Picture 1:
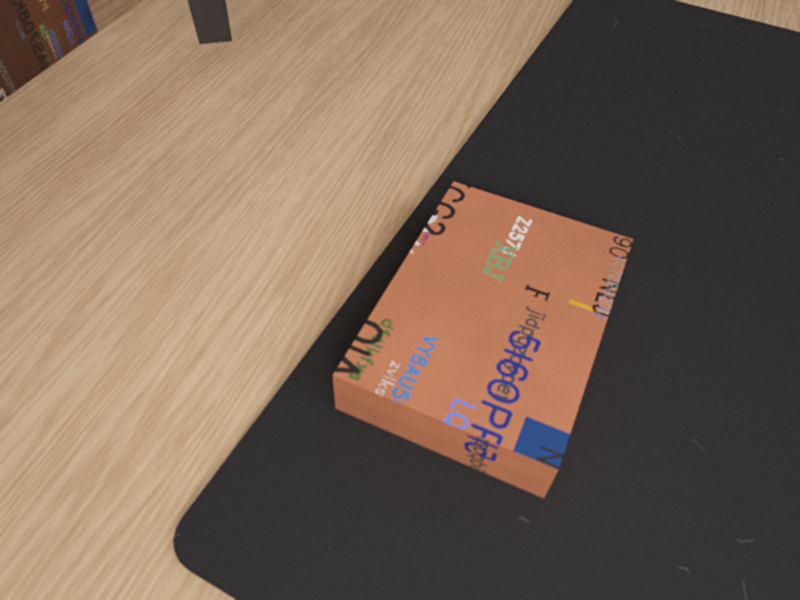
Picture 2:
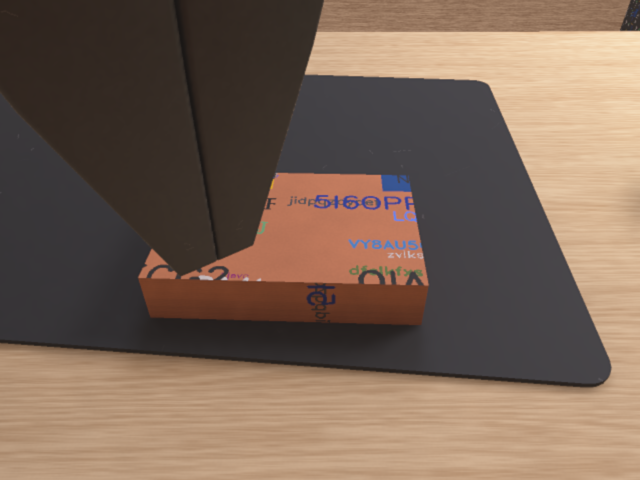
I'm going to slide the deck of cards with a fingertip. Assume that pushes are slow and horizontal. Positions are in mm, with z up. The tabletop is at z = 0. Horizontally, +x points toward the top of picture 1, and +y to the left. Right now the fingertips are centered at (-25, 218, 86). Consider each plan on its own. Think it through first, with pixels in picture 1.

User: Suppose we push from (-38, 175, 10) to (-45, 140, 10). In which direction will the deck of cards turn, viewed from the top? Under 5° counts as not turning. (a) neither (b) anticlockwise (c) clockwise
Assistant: Center of mass: (492, 319)
Path: (366, 252) to (462, 267)
Looking along the push, its line passes 21 mm left of the center of mass.
Pushing on the left turns it clockwise.
Answer: c

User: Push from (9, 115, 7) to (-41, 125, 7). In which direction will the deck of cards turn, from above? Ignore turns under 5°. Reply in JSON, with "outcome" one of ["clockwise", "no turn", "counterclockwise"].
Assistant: Center of mass: (492, 319)
Path: (512, 177) to (500, 266)
The line of the push goes through the center of mass.
That leaves almost no lever to turn it.
Answer: {"outcome": "no turn"}
